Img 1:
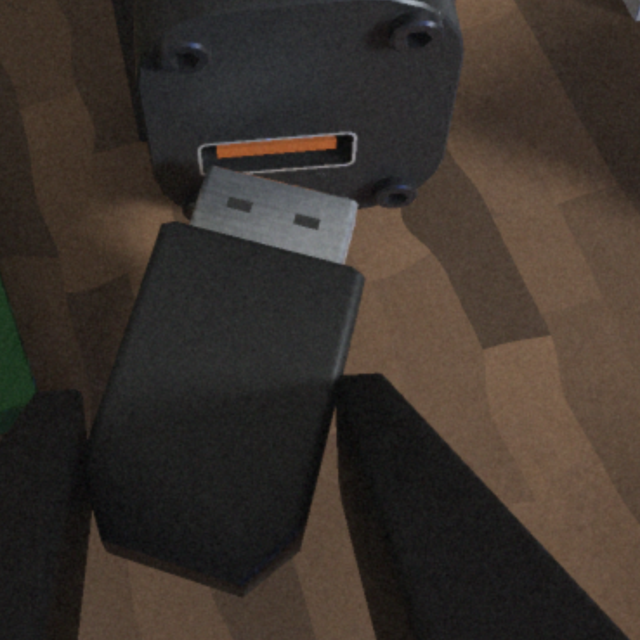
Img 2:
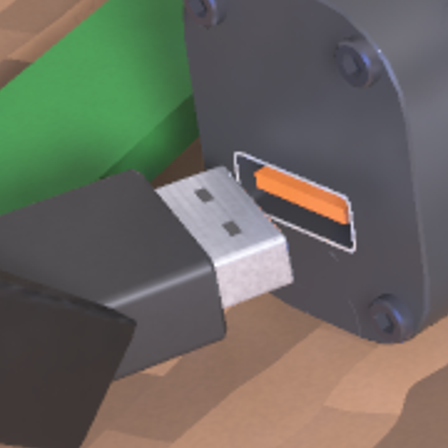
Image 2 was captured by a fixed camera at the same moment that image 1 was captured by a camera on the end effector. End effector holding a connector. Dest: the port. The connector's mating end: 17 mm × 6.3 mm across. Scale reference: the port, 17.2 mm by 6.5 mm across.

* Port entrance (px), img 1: (277,154)
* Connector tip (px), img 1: (281,194)
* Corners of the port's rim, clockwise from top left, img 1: (200,146), (353,133), (351,163), (203,175)
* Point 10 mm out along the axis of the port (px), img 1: (285,232)
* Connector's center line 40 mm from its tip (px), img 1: (177,552)
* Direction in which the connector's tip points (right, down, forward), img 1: [0.31, -0.82, 0.47]
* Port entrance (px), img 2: (294,201)
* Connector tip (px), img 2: (258,222)
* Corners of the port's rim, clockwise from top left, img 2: (235,152), (347,199), (354,251), (242,203)
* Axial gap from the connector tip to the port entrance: 5.2 mm
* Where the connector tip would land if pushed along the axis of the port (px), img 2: (294,201)
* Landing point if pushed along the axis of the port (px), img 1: (277,155)

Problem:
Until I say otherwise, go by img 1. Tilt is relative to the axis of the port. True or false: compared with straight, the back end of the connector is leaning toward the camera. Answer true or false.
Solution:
false

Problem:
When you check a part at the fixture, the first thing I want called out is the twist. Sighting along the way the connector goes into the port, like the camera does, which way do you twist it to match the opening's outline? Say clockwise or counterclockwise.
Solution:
counterclockwise

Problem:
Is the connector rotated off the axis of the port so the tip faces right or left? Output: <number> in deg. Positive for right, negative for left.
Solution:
20

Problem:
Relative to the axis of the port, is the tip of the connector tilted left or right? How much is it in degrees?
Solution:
Right, 20°

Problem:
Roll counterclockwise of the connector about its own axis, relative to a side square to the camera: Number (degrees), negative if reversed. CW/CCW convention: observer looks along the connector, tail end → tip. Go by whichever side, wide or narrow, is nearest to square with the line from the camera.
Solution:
6

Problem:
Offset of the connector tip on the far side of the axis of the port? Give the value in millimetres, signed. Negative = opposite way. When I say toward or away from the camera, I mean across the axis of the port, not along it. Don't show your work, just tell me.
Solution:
0.0
